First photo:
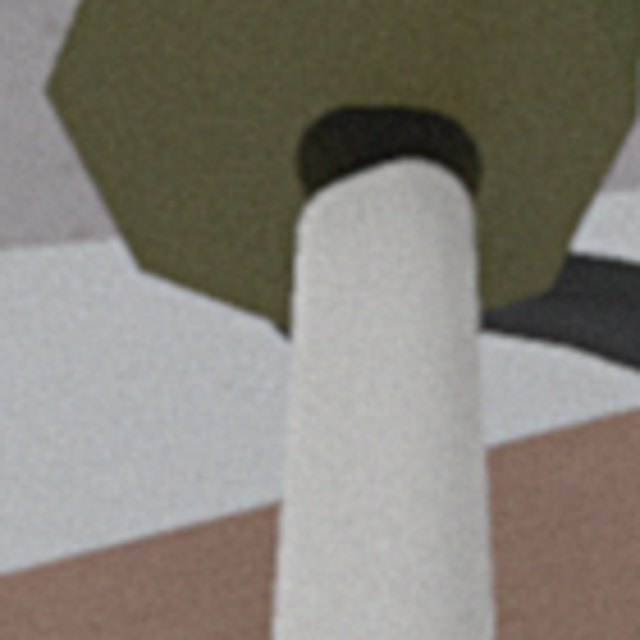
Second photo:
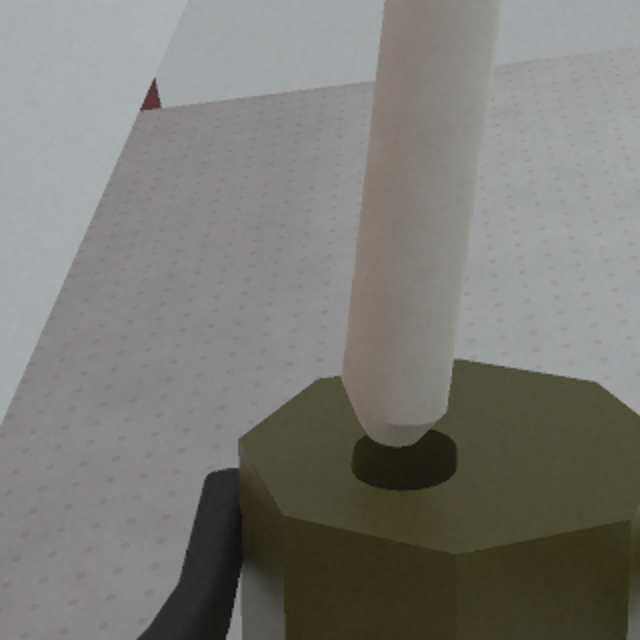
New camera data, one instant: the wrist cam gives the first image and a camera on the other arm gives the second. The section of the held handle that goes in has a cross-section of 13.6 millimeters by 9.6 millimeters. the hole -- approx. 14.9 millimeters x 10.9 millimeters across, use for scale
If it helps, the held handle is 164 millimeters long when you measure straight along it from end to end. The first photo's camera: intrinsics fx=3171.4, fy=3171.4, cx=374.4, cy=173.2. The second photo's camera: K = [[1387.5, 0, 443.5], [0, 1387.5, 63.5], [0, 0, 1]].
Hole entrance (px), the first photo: (388, 165)
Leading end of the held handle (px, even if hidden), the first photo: (385, 205)
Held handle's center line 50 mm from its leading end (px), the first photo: (383, 537)
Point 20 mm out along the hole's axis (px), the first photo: (363, 305)
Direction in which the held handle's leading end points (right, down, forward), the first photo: [0.01, -0.41, 0.91]
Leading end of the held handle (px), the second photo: (389, 425)
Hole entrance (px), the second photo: (404, 456)
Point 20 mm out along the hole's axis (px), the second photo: (405, 272)
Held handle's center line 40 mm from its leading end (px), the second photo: (436, 55)
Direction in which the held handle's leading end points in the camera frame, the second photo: [-0.12, 0.96, 0.26]
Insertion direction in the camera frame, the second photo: [-0.01, 0.99, 0.17]
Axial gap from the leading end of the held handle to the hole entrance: 3.5 mm
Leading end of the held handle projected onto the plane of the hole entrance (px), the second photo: (389, 457)
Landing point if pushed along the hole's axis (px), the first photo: (389, 182)
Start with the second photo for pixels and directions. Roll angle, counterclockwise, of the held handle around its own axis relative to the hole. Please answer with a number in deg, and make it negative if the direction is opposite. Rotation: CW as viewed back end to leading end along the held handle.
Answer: 23
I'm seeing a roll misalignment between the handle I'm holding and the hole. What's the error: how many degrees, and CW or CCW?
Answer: 23° CCW
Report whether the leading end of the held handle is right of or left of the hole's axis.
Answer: Left
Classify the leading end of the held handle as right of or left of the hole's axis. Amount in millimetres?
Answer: Left, 1.6 mm
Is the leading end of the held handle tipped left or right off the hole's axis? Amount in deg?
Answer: Left, 6°
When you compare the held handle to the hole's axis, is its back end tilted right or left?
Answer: Right
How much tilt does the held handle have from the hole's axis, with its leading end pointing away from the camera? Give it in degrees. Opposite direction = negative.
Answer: 6
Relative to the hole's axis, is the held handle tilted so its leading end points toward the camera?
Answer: No
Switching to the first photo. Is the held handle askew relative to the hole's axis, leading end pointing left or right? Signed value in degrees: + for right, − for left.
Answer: -4
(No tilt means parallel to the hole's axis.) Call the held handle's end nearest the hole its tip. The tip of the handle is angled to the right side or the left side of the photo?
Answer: It is angled to the left side.
